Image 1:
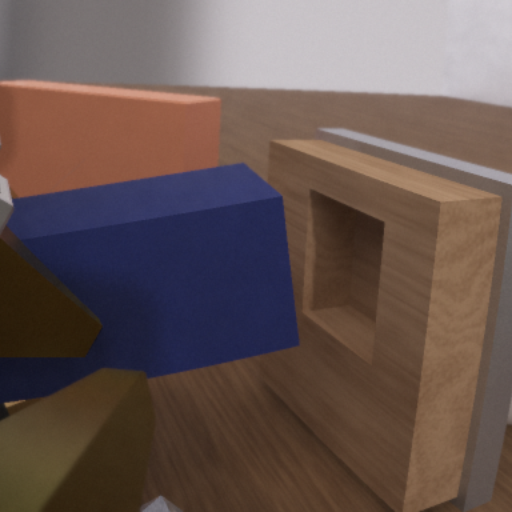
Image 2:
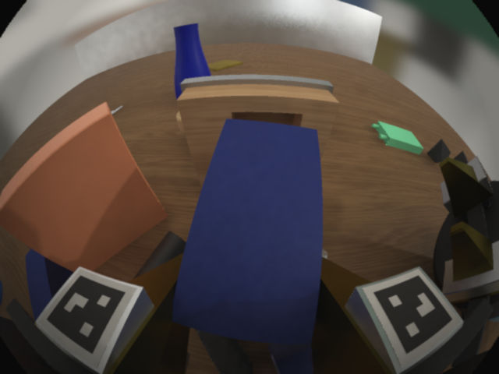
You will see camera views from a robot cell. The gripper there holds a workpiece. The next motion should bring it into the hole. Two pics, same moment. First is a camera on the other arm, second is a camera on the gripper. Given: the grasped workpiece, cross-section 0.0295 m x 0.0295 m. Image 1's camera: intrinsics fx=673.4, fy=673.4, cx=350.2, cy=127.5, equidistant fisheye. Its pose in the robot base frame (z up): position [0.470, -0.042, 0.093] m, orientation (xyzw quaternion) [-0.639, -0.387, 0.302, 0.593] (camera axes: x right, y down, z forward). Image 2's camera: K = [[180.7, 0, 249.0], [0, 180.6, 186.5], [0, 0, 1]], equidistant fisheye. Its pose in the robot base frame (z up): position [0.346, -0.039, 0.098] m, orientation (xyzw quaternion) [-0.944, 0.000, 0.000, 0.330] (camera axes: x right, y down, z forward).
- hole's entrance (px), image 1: (338, 272)
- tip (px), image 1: (269, 248)
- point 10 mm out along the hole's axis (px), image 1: (296, 277)
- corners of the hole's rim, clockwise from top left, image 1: (309, 188), (384, 222), (371, 365), (302, 312)
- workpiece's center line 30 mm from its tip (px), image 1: (120, 276)
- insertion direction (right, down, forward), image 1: [0.85, 0.00, 0.52]
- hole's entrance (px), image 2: (265, 140)
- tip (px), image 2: (268, 152)
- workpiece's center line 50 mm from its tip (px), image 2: (247, 296)
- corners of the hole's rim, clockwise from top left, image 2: (231, 112), (302, 114), (292, 164), (235, 163)
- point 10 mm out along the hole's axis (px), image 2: (267, 154)
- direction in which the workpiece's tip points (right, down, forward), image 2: [0.16, -0.86, 0.48]
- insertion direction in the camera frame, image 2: [0.00, -0.78, 0.62]
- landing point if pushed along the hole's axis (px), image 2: (265, 128)
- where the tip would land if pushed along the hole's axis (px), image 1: (339, 242)
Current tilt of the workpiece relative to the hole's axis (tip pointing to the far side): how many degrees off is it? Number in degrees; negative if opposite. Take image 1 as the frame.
-12
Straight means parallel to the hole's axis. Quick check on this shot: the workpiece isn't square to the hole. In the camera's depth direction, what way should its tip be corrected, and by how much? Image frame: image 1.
Away from the camera, 12°
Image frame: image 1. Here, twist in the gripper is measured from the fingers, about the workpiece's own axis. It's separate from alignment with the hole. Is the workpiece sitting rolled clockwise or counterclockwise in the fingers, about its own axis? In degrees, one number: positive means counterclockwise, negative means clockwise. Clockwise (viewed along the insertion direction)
1
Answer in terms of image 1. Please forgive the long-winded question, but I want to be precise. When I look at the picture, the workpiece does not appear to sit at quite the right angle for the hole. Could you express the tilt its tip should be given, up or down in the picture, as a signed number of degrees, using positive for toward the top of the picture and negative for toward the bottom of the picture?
-6°
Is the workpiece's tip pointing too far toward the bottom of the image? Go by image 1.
No
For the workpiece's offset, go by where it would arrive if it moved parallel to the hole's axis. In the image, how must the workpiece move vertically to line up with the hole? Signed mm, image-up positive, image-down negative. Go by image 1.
-6 mm
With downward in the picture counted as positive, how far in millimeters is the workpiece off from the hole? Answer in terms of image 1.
-6 mm
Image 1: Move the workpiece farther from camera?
Yes
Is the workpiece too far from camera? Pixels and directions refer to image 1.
No
